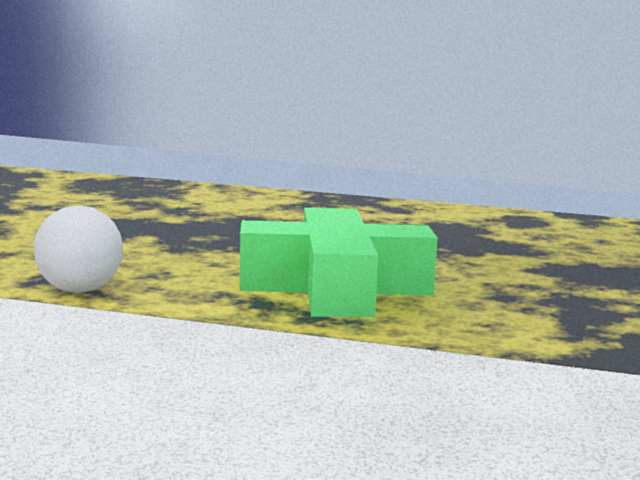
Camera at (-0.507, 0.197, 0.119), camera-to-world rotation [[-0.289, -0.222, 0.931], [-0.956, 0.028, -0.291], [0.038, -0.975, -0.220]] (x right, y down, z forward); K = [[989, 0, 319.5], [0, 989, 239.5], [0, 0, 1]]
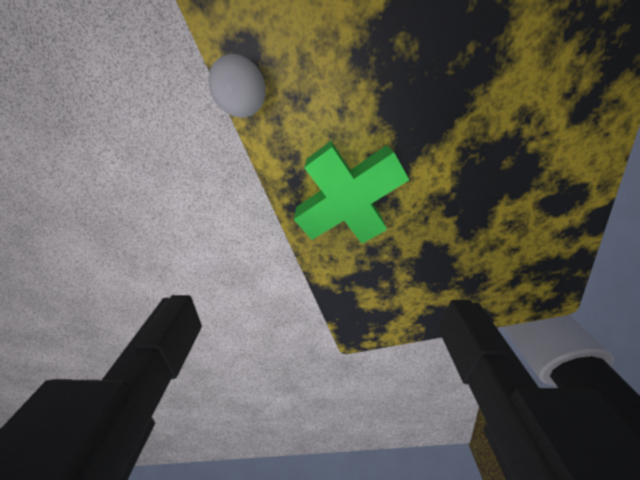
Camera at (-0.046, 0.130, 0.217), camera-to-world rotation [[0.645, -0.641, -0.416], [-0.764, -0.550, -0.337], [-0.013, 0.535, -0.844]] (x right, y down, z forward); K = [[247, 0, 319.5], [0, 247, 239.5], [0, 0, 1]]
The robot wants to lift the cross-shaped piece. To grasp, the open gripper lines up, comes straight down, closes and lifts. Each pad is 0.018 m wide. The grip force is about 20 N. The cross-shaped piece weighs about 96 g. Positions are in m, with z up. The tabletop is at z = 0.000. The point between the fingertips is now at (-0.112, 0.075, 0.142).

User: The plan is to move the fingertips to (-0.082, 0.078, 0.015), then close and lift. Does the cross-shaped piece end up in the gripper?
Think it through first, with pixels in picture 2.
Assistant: Open fingertips: (276, 170) and (409, 172)
Their height above the table: 0.015 m
Way in: clear.
The fingers overlap it by 0.011 m from their tips.
Width at the pads: 0.082 m
Once gripped, the pads press on it head-on.
Weight: about 96 g
Center of mass: (347, 194), 0.021 m horizontally from the middle of where it's gripped
The pads can hold that.
Answer: Yes.

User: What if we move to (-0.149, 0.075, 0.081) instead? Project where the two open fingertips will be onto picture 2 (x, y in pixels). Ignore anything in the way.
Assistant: (211, 272) and (363, 275)

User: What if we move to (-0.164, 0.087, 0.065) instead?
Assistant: (196, 261) and (336, 263)

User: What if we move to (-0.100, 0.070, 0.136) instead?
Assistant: (225, 291) and (467, 295)

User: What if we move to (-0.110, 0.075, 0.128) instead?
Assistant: (211, 288) and (435, 291)

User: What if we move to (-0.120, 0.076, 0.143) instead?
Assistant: (187, 321) and (429, 325)

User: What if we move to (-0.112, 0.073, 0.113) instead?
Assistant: (224, 272) and (424, 275)

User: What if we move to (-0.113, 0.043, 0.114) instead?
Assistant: (267, 300) and (455, 303)

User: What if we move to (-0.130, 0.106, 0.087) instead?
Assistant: (176, 235) and (352, 237)
